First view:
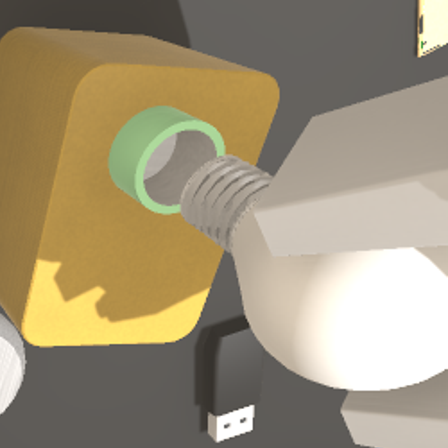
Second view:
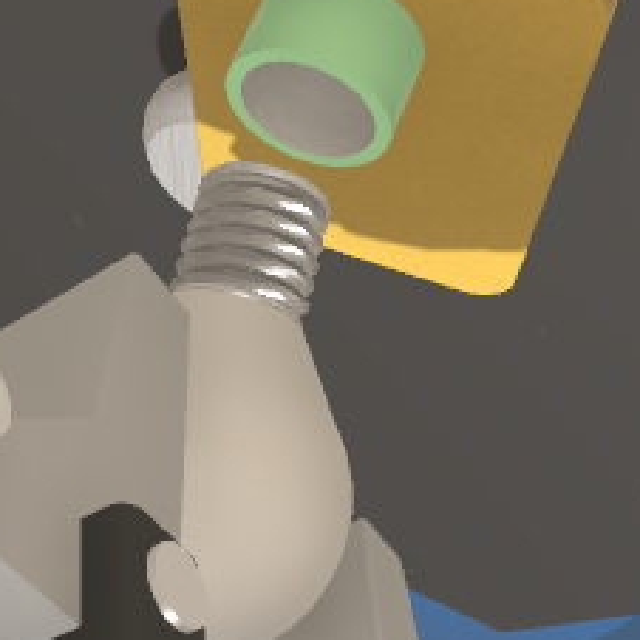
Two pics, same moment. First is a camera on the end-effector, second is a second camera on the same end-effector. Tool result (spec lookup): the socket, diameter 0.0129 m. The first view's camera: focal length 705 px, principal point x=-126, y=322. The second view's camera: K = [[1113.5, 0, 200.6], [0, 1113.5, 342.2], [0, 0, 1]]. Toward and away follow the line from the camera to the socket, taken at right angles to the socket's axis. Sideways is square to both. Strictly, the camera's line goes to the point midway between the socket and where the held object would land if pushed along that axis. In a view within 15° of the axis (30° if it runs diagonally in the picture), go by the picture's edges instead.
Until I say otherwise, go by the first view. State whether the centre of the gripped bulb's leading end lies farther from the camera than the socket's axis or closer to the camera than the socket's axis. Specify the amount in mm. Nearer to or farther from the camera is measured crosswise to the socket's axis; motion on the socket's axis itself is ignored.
closer, 0.2 mm
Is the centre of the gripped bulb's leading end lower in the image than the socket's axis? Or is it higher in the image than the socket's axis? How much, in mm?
lower, 0.3 mm
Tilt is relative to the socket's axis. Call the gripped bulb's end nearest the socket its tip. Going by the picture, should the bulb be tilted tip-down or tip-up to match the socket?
tip-down
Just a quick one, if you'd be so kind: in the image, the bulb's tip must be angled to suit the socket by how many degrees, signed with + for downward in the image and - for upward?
+2.0°
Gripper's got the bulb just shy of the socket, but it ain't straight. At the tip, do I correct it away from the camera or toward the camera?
Away
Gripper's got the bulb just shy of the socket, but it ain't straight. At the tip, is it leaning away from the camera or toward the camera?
Toward
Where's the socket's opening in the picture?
x=180, y=168
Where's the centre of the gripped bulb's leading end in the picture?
x=211, y=189
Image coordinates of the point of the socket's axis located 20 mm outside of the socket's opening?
x=259, y=215
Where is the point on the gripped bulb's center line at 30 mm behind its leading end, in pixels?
x=378, y=297
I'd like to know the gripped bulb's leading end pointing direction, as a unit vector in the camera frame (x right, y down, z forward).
[-0.32, -0.58, 0.75]
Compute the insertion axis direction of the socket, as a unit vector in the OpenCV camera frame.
[-0.20, -0.51, 0.84]
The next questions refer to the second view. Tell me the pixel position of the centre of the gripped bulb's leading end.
x=266, y=193
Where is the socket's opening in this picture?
x=306, y=111
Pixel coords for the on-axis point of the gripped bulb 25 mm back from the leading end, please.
x=194, y=467
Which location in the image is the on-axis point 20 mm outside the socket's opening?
x=222, y=297
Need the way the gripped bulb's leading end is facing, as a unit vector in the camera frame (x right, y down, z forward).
[0.25, -0.92, 0.30]
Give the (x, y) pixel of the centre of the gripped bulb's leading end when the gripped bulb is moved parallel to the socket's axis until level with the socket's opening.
x=303, y=112
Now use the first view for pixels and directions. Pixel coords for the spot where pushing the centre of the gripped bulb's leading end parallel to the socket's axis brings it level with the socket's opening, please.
x=178, y=170
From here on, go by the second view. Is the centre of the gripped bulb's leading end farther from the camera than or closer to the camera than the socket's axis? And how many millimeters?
farther, 0.3 mm
